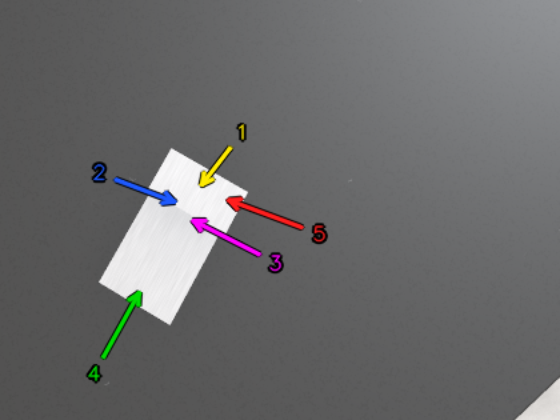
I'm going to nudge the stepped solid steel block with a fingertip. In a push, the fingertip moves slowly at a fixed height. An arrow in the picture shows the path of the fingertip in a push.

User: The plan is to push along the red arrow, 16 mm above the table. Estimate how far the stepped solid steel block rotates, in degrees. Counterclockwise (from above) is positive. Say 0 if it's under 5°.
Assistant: 11
